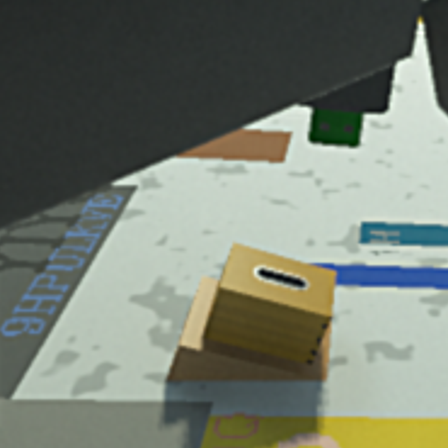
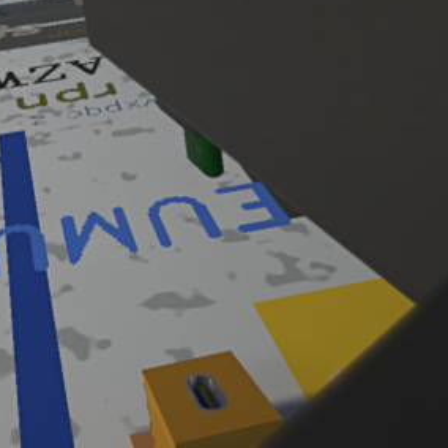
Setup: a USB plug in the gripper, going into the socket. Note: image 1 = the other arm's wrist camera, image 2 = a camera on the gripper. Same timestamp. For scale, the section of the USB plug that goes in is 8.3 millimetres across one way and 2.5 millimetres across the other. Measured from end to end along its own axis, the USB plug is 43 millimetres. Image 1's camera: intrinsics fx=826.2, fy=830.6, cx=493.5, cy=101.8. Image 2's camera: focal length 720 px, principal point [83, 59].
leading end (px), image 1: [333, 143]
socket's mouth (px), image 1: [281, 278]
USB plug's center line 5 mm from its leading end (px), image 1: [337, 114]
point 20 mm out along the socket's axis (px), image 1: [320, 182]
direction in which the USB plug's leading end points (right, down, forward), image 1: [-0.20, 0.92, 0.34]
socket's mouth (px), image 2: [205, 392]
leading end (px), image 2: [205, 166]
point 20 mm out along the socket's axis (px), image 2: [182, 242]
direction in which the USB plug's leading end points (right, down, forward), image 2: [0.15, 0.95, 0.25]
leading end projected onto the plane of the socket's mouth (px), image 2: [239, 387]
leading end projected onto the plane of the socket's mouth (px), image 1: [274, 292]

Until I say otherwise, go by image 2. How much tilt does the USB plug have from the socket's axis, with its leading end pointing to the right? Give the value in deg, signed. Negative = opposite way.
-1

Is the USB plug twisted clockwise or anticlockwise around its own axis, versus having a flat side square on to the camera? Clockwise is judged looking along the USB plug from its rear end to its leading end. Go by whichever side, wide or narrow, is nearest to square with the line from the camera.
anticlockwise

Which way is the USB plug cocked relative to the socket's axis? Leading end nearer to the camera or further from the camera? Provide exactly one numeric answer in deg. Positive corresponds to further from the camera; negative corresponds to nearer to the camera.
12

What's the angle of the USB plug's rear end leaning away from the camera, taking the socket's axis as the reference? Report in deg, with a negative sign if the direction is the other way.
-12
